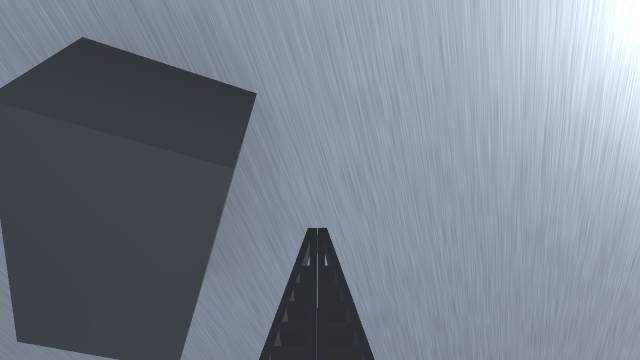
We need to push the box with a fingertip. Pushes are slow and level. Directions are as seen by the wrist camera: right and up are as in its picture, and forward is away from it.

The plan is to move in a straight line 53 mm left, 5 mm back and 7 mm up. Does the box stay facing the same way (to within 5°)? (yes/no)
yes

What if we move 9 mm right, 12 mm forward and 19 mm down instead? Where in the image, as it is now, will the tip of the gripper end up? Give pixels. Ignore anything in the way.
(339, 272)

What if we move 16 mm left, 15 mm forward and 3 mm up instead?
(280, 221)
